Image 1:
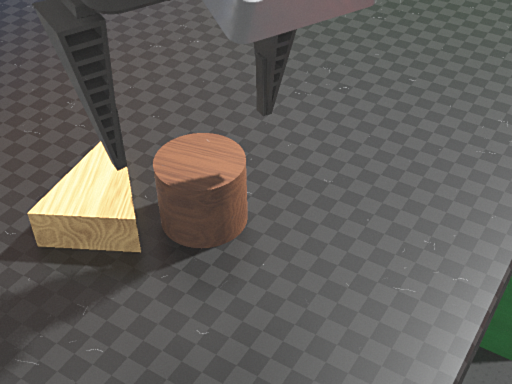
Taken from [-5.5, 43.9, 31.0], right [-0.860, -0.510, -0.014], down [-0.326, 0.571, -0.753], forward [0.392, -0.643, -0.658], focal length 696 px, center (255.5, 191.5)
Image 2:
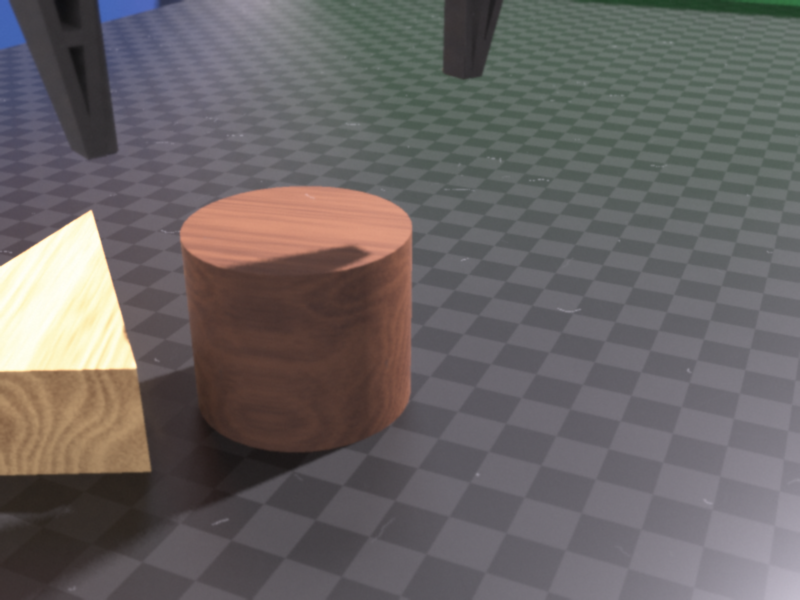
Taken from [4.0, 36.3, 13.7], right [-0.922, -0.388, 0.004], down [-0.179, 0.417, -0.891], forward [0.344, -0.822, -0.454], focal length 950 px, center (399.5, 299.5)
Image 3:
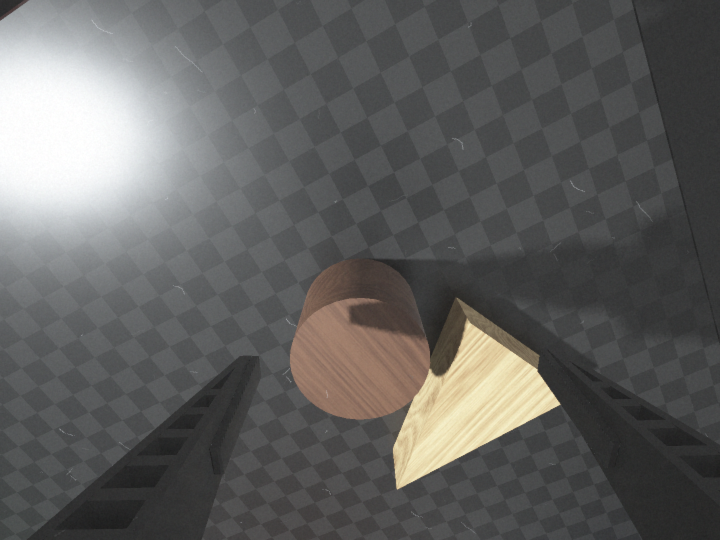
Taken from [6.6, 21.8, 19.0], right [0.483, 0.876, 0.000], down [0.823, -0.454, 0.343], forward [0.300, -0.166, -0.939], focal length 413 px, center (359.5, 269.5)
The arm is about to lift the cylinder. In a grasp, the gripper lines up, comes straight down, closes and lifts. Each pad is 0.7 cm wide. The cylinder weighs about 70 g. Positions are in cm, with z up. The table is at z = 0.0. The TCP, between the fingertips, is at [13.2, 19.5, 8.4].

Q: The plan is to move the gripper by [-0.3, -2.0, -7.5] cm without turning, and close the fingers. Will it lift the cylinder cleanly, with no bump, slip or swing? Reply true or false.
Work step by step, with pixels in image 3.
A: Open fingertips: [257, 289] and [432, 285]
Their height above the table: 0.8 cm
Way in: clear.
The fingers overlap it by 3.9 cm from their tips.
Width at the pads: 4.8 cm
Once gripped, the pads press on it about 15° from head-on.
Weight: about 70 g
Center of mass: [360, 333], 1.6 cm horizontally from the middle of where it's gripped
The pads can hold that.
Answer: true

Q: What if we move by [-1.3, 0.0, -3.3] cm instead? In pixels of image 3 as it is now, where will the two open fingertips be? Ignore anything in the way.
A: [261, 289] and [489, 284]

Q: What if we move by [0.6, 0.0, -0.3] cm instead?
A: [273, 374] and [540, 368]
